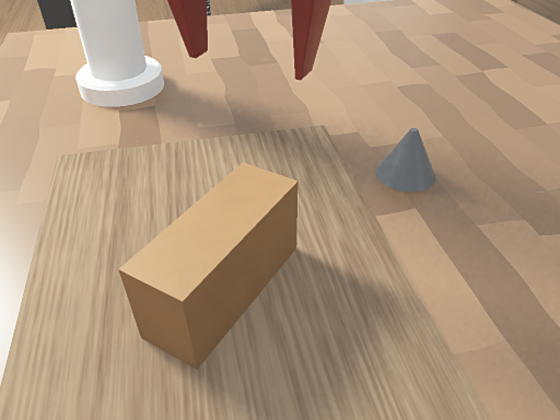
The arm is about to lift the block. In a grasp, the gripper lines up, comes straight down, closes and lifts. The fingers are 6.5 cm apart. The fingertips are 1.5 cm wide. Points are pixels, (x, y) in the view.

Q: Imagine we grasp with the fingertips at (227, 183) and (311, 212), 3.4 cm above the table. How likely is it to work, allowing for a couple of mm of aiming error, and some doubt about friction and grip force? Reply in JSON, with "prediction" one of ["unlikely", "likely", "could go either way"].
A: {"prediction": "likely"}
